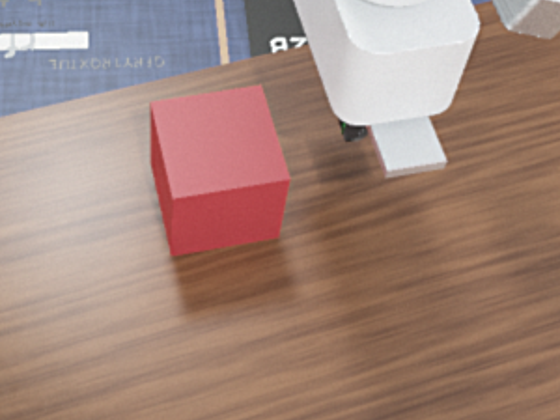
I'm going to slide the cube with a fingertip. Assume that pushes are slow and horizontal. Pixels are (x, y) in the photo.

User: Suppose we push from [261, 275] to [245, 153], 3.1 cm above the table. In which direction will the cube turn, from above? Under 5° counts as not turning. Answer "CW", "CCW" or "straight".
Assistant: CCW
